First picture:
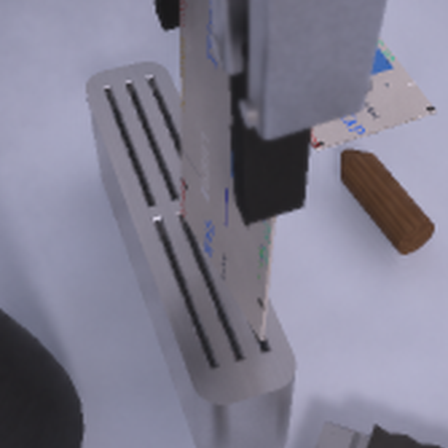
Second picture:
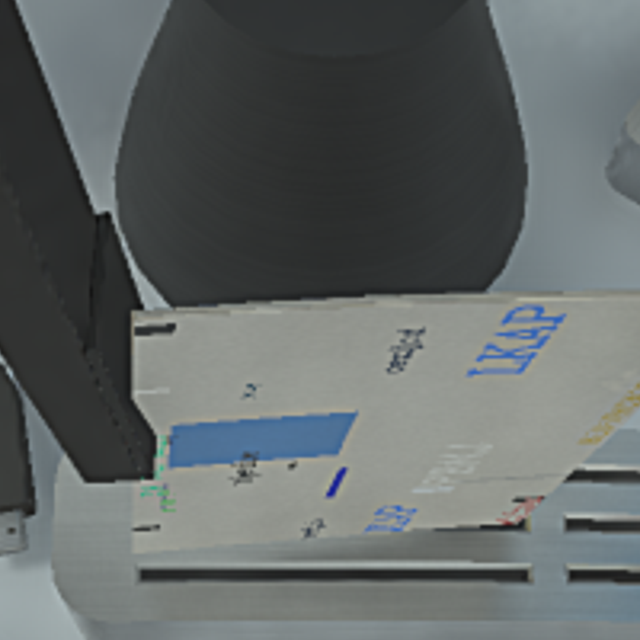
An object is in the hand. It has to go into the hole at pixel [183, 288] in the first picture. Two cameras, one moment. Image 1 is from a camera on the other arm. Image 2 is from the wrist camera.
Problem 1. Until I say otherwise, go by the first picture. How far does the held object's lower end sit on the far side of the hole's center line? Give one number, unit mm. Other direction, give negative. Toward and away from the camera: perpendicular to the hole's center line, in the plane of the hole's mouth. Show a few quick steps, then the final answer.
The first picture: leading end at (220, 273), hole at (183, 288)
The second picture: leading end at (328, 533), hole at (334, 469)
Let g be the gap along the axis, d the offset away from the first picture's camera, and s the offset to the right in the first picture
s ≈ 10.7 mm
In the first picture it looks 3.6 mm out along the axis: 0.57 g + 0.82 d - 0.03 s = 3.6
In the second picture it looks 0.0 mm across the axis (right is positive): 0.98 d - 0.19 s = 0.0
Solving: g = 3.9 mm, d = 2.1 mm
Answer: 2.1
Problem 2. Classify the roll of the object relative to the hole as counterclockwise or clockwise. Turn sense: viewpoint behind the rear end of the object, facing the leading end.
Counterclockwise
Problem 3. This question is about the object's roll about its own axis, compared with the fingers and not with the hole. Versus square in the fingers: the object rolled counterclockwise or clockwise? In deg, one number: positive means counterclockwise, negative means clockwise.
5
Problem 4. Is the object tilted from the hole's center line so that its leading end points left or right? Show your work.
Leading end at (220, 273)
50 mm back along its center line: (225, 136)
If it were straight, that would be at (217, 153)
The difference has a component of 9.0 px right
At about 4.09 px/mm, that's 9.0 / 4.09 = 2.2 mm
Its rear end leans asin(2.2 / 50) = 3° that way, so its leading end points left
Answer: Left
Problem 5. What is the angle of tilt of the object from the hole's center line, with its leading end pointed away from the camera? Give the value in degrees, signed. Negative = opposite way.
-7
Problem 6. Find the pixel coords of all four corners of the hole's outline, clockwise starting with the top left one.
(154, 221), (160, 219), (215, 363), (210, 365)
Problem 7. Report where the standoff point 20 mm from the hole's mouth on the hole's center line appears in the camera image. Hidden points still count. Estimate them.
(180, 246)
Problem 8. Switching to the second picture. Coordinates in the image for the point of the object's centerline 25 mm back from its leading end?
(354, 486)
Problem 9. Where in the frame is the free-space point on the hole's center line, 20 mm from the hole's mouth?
(338, 416)
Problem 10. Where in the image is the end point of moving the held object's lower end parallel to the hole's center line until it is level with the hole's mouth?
(328, 542)
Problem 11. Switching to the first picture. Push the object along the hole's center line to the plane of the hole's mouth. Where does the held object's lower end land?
(220, 281)
